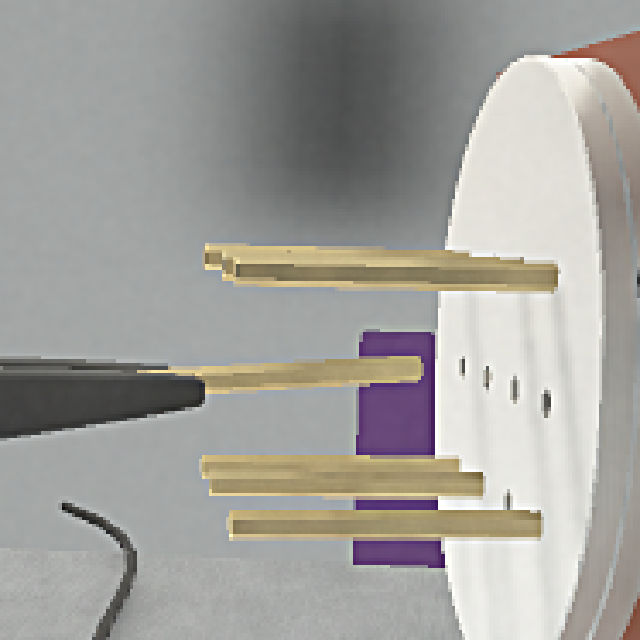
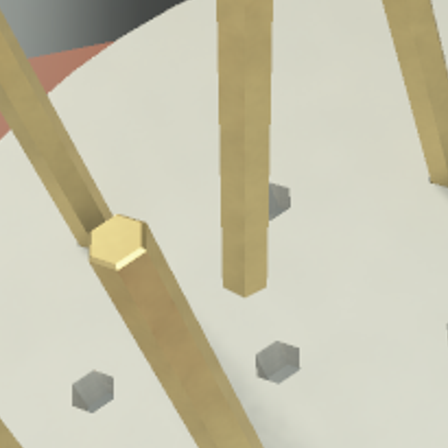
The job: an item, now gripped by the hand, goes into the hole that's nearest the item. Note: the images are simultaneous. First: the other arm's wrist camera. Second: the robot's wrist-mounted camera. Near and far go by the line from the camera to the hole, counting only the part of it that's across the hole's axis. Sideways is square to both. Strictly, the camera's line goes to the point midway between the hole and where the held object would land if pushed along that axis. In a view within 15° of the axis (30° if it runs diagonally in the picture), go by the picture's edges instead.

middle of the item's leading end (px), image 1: (418, 368)
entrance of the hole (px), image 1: (487, 378)
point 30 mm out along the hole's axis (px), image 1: (325, 375)
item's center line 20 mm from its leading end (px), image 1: (317, 374)
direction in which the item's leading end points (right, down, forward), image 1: [0.93, -0.10, 0.36]
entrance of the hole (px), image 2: (277, 362)
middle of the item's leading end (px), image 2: (244, 278)
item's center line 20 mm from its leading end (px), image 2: (244, 150)
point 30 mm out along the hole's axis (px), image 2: (195, 184)
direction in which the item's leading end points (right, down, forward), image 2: [0.00, 0.54, 0.84]
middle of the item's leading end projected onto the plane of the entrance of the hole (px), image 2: (276, 348)
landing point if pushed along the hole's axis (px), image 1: (487, 369)
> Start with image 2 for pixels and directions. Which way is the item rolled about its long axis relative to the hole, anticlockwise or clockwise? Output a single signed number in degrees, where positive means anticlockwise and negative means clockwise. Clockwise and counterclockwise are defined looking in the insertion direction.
-2
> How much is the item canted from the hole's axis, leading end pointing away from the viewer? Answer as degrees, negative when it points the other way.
+7
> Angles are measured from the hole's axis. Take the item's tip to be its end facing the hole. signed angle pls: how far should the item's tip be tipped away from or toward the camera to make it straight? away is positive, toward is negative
-7°
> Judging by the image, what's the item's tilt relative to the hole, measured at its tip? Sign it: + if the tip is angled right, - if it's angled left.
-13°
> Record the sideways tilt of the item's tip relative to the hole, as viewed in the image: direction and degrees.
Left, 13°
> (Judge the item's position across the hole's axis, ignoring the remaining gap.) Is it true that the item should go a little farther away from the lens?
No
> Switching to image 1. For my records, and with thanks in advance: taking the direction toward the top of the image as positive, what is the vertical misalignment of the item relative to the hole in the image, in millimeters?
+1.6 mm
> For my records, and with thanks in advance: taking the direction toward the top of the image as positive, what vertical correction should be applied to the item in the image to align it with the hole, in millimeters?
-1.6 mm
